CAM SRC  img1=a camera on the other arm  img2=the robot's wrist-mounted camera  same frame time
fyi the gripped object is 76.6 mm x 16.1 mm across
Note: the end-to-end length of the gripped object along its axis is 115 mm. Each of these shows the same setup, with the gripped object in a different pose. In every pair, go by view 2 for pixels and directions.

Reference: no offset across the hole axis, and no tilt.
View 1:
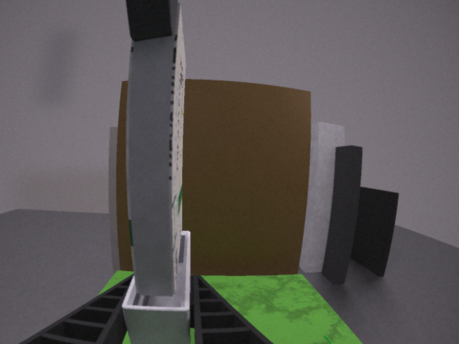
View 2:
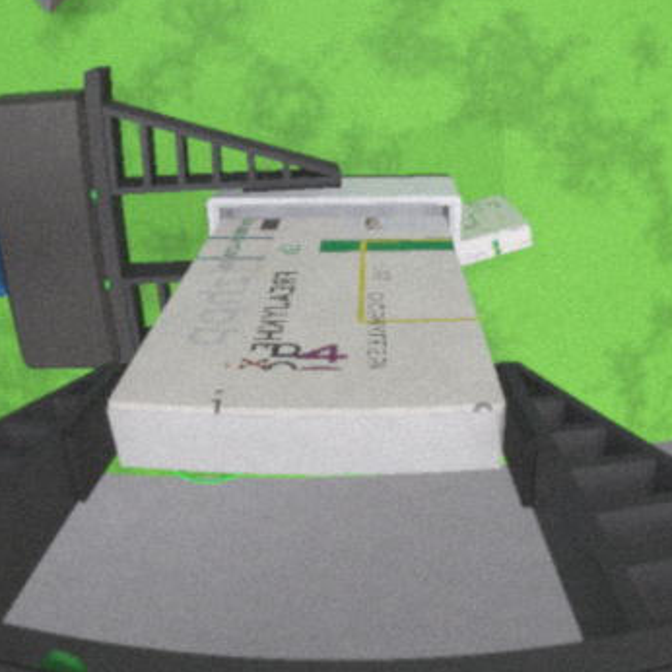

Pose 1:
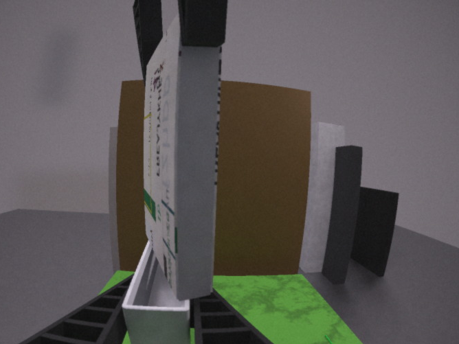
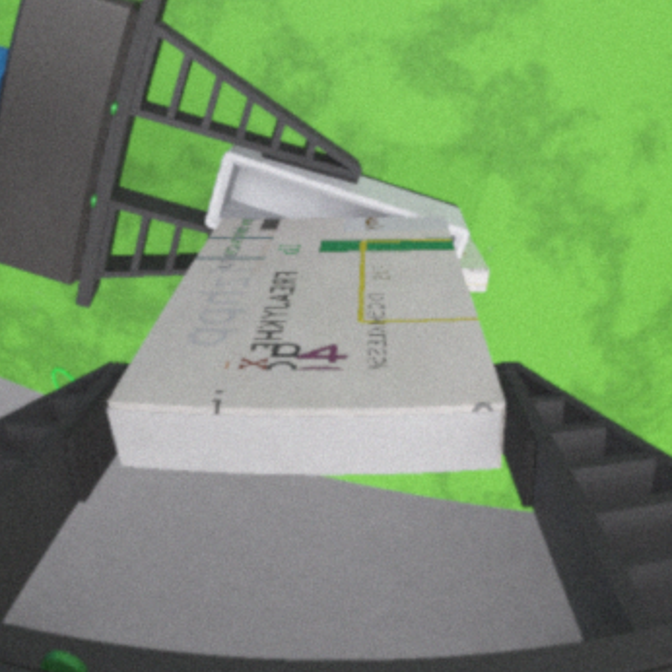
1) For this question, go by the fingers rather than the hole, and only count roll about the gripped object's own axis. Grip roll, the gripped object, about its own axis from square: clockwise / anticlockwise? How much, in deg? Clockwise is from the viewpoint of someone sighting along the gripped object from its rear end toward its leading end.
0°

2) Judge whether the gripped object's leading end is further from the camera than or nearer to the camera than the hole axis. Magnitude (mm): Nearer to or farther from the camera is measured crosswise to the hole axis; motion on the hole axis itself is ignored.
further, 4 mm

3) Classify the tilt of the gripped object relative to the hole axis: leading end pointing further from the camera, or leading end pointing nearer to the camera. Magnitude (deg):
0°

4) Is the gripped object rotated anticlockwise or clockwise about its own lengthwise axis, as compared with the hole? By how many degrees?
anticlockwise, 19°
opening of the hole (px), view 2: (336, 229)
